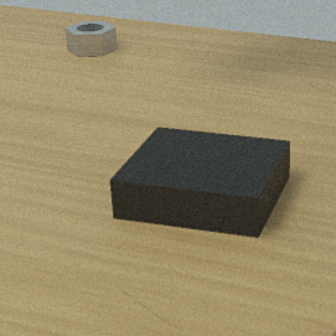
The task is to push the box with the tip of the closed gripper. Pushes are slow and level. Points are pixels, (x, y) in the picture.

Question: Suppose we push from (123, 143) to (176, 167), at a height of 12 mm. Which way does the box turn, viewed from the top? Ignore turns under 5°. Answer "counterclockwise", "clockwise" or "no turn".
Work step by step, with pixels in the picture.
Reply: In the picture, it goes mostly right.
The center of mass is at (204, 178).
The push's line passes through the center of mass.
Pushing right, through the center of mass, slides it with almost no turn.
Answer: no turn
